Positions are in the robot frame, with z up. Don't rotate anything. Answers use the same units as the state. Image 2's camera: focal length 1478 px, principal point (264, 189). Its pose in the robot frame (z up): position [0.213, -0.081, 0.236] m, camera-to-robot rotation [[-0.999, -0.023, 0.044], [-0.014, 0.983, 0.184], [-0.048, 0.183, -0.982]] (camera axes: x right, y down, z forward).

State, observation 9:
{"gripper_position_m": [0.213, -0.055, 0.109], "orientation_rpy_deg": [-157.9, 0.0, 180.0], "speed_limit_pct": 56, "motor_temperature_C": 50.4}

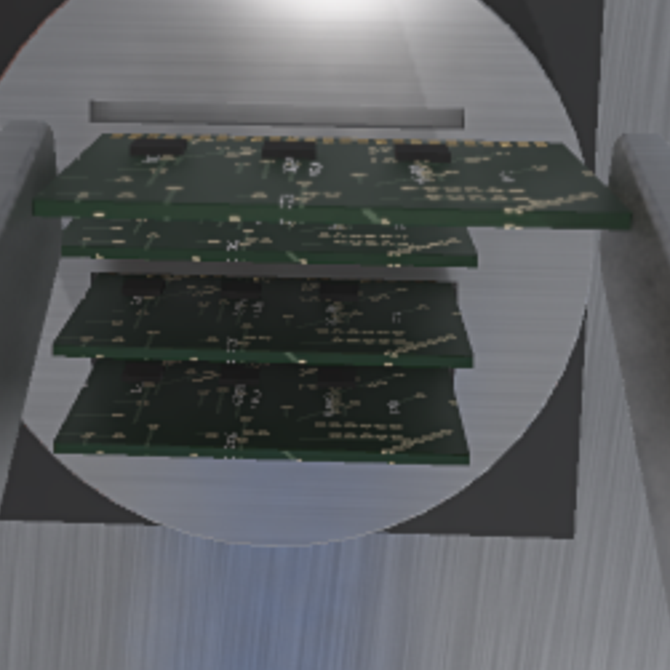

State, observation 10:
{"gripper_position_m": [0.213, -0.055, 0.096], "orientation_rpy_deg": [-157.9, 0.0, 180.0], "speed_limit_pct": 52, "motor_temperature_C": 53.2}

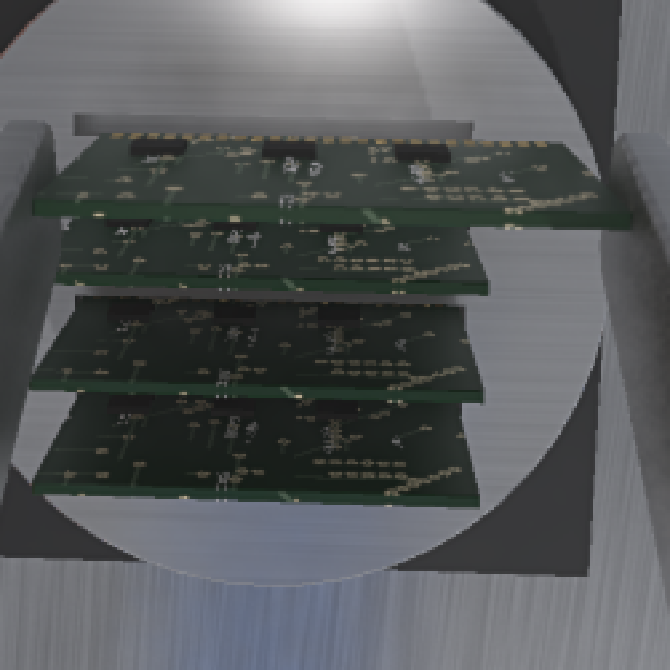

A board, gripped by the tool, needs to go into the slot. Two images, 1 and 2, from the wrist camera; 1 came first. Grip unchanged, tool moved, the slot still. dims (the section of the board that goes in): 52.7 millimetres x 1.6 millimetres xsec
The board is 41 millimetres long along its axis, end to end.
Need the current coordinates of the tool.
[0.213, -0.055, 0.096]

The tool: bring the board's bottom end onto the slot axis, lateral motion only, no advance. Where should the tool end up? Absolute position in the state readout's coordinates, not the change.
[0.221, -0.052, 0.096]

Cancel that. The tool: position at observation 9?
[0.213, -0.055, 0.109]

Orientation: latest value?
[-157.9, 0.0, 180.0]
